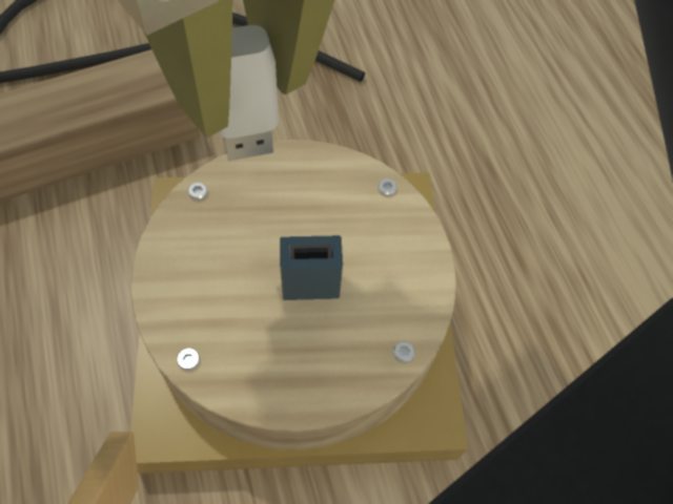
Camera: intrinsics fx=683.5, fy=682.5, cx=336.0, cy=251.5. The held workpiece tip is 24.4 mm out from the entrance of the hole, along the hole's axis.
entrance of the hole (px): (311, 251)
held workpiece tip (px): (249, 150)
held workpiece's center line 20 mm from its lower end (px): (243, 99)
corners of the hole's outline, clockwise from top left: (289, 244), (332, 243), (333, 258), (289, 259)
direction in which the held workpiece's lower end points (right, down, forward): [-0.04, 0.47, 0.88]
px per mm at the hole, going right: 3.6
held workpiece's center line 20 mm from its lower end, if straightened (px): (243, 99)
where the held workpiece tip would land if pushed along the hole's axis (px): (256, 201)
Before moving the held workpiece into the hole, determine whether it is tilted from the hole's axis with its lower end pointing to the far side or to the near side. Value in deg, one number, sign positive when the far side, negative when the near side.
0
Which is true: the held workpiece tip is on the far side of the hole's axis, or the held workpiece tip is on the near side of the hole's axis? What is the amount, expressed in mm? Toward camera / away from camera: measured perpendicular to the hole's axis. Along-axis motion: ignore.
17.6 mm to the far side
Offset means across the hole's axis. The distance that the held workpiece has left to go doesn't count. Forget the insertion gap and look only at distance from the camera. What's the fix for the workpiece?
Move it toward the camera.
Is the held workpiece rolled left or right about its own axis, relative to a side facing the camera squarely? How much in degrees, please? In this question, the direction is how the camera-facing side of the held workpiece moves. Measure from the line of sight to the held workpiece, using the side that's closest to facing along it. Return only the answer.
5° right
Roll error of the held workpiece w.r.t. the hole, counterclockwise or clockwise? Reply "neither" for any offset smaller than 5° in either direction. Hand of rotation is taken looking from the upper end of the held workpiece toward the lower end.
counterclockwise
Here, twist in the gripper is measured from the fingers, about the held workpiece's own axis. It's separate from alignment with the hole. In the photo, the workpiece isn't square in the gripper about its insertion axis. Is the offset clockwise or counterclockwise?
Clockwise
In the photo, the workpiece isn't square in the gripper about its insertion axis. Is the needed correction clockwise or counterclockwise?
Counterclockwise
